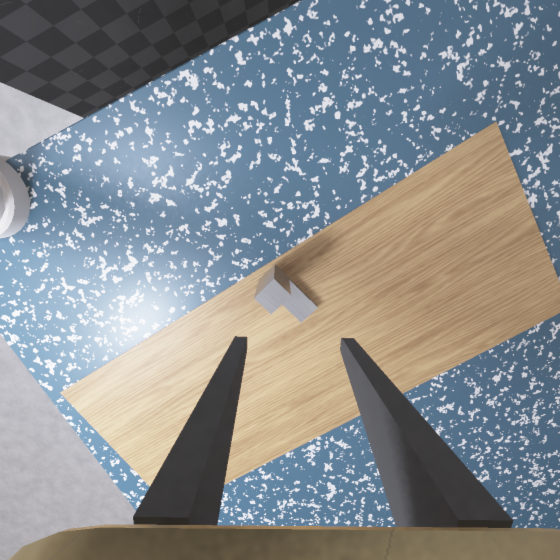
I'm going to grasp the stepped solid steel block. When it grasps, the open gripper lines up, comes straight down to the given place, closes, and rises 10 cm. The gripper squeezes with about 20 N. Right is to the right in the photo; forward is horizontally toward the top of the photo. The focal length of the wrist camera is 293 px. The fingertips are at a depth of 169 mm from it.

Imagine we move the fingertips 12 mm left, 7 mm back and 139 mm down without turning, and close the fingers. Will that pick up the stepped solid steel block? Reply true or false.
true

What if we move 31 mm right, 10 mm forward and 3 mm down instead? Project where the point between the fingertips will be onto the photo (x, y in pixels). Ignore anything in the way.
[347, 325]

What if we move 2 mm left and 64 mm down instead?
[287, 305]
